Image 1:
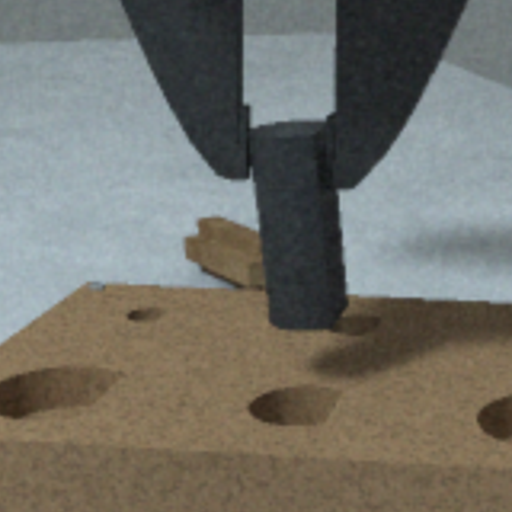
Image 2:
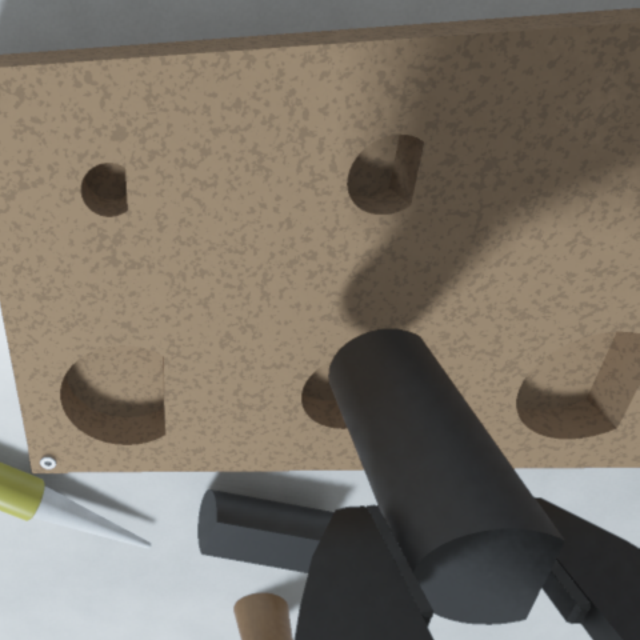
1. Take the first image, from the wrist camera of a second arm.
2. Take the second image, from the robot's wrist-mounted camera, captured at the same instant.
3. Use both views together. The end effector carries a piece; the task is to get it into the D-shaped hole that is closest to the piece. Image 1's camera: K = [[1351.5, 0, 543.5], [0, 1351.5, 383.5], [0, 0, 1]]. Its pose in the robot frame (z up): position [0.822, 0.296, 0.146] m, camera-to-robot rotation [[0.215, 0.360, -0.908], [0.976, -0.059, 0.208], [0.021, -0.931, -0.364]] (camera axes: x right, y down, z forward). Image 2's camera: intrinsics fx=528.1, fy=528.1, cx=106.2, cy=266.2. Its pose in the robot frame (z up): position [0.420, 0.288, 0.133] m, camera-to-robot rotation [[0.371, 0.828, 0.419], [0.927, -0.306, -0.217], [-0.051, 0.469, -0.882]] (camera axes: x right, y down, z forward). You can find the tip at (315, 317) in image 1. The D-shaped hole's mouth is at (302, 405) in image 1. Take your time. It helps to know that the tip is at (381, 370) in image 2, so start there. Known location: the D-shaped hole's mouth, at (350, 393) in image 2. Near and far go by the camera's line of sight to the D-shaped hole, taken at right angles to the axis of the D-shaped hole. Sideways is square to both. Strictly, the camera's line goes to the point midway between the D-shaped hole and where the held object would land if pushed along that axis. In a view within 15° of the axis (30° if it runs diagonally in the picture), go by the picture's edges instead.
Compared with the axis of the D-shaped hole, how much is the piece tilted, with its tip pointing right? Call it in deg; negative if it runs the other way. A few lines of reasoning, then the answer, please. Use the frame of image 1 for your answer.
Tip at (315, 317)
30 mm back along its center line: (302, 194)
If it were straight, that would be at (310, 194)
The difference has a component of 7.1 px left
At about 4.35 px/mm, that's 7.1 / 4.35 = 1.6 mm
Its rear end leans asin(1.6 / 30) = 3° that way, so its tip points right
Answer: 3
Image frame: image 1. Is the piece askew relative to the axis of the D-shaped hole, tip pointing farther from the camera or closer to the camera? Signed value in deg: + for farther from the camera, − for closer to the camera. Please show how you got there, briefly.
If it were straight, the piece would be seen about 72° from end-on
It's seen about 73° from end-on
Its rear end leans 73 - 72 = 1° farther from the camera, so its tip points closer to the camera
Answer: -1
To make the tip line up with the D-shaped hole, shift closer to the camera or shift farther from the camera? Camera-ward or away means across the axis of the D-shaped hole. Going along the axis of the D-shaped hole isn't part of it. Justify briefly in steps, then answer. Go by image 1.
Image 1: tip at (315, 317), D-shaped hole at (302, 405)
Image 2: tip at (381, 370), D-shaped hole at (350, 393)
Let g be the gap along the axis, d the offset away from image 1's camera, and s the offset to the right in image 1
s ≈ 3.9 mm
In image 1 it looks 21.1 mm out along the axis: 0.93 g + 0.38 d = 21.1
In image 2 it looks -2.1 mm out along the axis: 0.71 g - 0.69 d + 0.15 s = -2.1
Solving: g = 14.9 mm, d = 19.2 mm
Answer: closer
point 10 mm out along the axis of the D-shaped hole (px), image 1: (300, 364)
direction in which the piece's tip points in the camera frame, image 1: [0.04, 0.93, 0.36]
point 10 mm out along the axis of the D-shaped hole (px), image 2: (365, 422)
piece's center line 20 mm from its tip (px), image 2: (419, 441)
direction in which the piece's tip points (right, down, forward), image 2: [0.11, -0.47, 0.88]
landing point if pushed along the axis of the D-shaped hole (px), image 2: (356, 330)
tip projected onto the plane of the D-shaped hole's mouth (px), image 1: (317, 374)
